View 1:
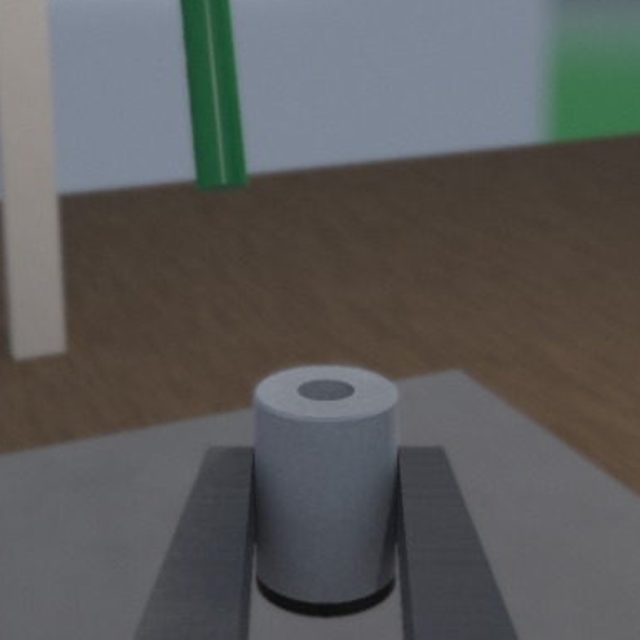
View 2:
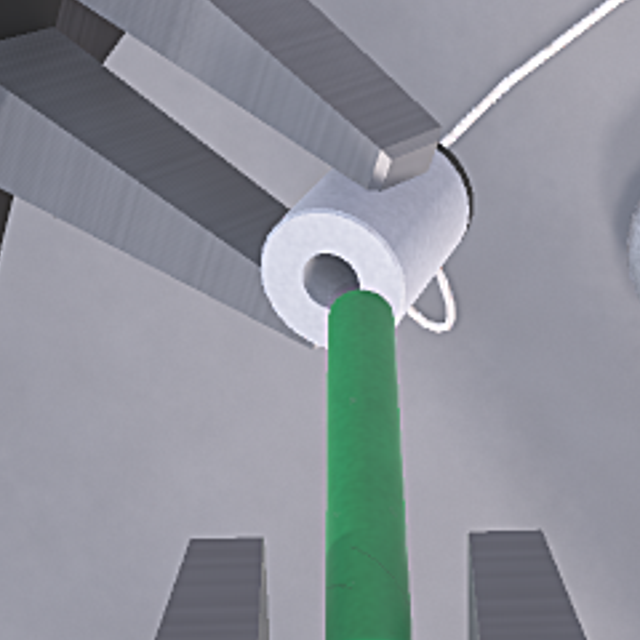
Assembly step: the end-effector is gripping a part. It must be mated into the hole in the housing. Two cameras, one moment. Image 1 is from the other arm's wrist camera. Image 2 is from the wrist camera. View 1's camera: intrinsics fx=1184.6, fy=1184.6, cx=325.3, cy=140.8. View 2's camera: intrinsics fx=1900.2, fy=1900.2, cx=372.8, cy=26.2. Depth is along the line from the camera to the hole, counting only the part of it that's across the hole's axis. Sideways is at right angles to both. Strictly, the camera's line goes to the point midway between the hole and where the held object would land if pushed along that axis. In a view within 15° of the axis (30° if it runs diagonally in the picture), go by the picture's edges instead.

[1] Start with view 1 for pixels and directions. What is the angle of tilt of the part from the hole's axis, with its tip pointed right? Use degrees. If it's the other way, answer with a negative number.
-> 5.4
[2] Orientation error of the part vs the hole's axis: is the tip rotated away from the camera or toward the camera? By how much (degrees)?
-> Toward, 21.3°
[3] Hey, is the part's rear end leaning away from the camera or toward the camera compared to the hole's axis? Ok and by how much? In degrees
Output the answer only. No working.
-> Away, 21.3°
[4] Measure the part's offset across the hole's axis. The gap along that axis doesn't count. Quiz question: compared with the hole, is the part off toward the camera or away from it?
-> Away from it
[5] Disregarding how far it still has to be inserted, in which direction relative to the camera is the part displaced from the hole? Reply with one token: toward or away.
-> away
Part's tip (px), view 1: (222, 188)
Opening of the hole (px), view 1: (325, 389)
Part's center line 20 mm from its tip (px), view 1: (207, 35)
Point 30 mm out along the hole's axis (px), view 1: (325, 145)
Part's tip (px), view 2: (361, 319)
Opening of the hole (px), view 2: (330, 281)
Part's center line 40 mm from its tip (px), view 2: (367, 572)
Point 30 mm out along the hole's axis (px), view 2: (215, 415)
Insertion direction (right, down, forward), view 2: [0.36, -0.32, 0.88]
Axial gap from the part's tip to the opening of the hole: 23.0 mm
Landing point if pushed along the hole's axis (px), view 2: (438, 221)
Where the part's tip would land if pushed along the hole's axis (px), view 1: (225, 363)
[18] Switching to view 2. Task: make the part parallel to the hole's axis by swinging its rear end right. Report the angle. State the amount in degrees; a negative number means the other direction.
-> -17.9
